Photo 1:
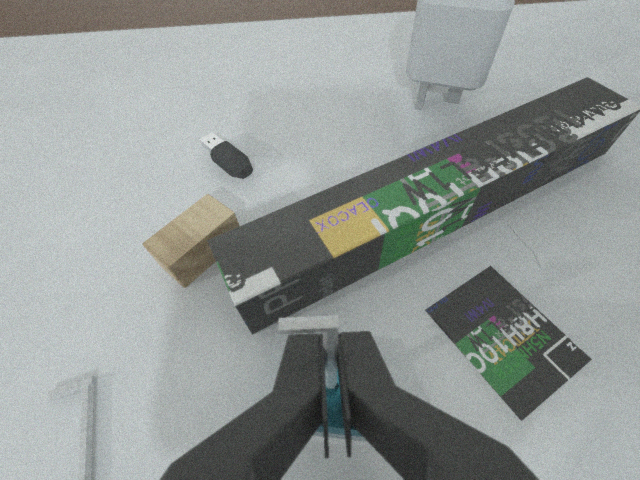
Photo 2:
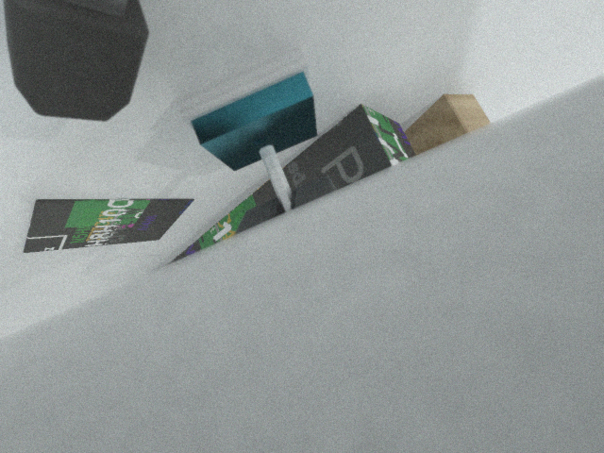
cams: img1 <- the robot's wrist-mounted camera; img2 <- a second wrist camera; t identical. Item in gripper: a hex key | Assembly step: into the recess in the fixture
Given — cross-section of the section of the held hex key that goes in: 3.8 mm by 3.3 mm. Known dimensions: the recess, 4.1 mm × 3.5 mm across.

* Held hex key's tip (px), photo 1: [330, 383]
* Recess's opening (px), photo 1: [332, 385]
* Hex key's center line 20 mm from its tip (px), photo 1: [330, 353]
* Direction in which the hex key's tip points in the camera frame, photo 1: [0.03, 0.70, 0.71]
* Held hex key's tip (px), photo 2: [265, 148]
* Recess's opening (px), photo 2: [260, 141]
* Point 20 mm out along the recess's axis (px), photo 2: [289, 213]
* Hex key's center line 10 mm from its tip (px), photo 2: [280, 184]
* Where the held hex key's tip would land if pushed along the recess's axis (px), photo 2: [262, 139]
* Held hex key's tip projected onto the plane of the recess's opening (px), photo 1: [330, 386]

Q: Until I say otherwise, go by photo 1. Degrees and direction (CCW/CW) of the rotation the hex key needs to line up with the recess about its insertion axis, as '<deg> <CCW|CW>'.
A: 8 CW

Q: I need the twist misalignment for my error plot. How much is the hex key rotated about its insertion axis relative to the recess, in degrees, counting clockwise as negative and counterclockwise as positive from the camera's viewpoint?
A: 8°

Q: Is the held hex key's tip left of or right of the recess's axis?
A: Left

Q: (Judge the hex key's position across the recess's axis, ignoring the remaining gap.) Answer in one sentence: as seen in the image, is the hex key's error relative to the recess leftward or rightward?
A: Its error is leftward.

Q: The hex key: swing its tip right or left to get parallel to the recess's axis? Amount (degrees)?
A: 0°

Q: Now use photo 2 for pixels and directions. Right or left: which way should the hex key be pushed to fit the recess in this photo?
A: It should be pushed to the left.

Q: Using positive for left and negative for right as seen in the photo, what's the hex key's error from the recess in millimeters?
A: -1 mm
